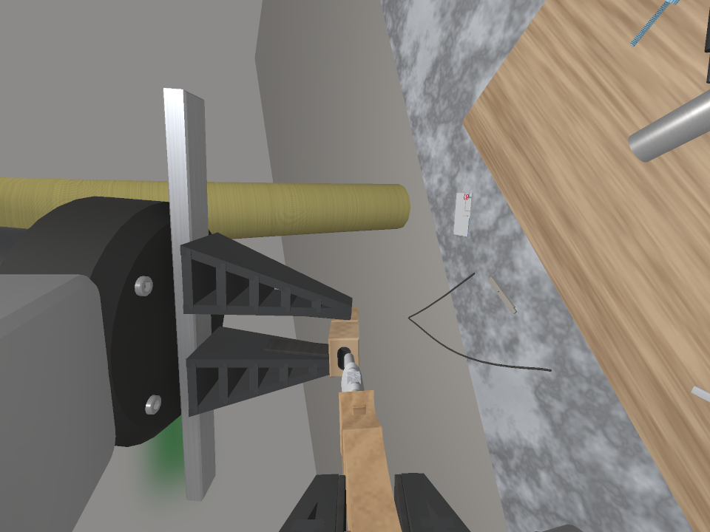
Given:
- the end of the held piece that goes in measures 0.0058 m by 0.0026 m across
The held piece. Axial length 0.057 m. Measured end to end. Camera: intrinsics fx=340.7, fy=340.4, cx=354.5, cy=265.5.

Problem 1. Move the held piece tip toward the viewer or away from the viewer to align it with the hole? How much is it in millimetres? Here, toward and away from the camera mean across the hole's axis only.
0.6 mm toward
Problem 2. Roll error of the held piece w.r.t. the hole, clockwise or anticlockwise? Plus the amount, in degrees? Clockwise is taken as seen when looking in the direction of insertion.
0.0 deg
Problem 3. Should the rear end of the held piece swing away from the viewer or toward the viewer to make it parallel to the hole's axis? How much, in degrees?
0.5 deg away
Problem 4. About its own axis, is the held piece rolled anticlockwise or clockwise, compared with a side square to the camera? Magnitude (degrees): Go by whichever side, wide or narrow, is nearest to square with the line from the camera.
5.6 deg clockwise
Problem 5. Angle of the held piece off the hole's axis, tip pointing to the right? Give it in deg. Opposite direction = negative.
-4.7
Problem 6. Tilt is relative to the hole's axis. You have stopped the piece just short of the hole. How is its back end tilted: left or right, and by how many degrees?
Right, 4.7°
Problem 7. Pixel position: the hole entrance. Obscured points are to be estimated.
[344, 358]
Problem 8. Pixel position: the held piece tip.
[349, 362]
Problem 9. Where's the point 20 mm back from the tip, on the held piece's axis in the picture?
[355, 411]
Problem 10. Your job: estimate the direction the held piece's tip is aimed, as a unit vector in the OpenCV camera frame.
[-0.08, -0.24, 0.97]
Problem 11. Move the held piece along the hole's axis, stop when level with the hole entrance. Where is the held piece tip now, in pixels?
[349, 360]
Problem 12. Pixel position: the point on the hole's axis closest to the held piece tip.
[344, 360]
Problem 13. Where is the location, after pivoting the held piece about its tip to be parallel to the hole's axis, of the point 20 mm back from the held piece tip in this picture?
[347, 412]
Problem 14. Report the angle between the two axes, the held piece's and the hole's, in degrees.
4.7
